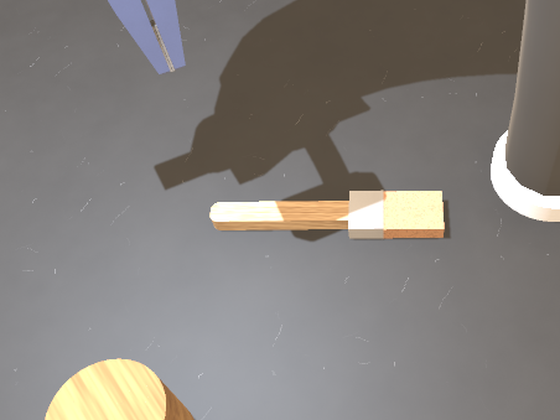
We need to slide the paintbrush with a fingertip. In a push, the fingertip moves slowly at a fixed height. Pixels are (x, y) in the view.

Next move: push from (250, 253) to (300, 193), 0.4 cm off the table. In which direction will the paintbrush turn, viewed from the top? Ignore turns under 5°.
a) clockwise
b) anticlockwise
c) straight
a
